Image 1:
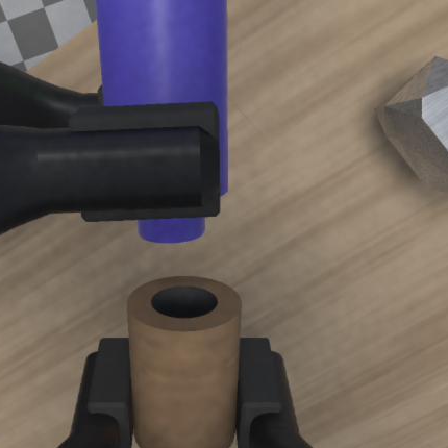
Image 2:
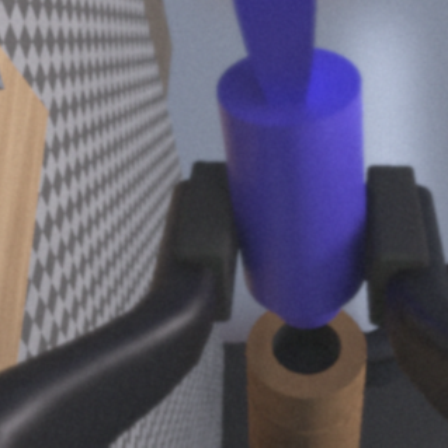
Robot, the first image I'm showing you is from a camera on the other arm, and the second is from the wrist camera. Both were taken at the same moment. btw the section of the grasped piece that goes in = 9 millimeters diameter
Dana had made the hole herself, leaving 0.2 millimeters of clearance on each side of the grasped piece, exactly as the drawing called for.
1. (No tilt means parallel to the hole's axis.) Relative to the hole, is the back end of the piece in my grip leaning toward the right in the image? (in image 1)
No
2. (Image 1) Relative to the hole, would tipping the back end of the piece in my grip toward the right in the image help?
Yes
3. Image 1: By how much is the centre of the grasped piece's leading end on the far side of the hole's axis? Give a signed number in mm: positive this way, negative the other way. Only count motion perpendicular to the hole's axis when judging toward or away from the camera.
0
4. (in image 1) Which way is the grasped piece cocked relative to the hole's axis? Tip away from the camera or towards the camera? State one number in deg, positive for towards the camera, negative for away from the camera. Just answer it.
5
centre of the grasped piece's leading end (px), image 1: [171, 233]
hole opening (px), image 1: [184, 301]
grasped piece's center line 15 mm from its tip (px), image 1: [166, 116]
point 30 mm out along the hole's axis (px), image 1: [183, 76]
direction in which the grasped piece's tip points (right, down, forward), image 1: [0.04, 0.93, 0.37]
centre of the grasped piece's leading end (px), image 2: [307, 300]
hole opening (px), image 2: [306, 345]
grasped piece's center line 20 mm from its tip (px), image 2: [297, 178]
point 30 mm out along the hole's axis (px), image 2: [311, 167]
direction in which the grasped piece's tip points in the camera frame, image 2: [0.07, 0.85, 0.53]
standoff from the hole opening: 10 mm
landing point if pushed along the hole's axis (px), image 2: [306, 355]
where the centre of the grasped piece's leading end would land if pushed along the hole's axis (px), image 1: [172, 301]
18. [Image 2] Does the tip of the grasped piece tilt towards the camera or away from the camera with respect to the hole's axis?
away
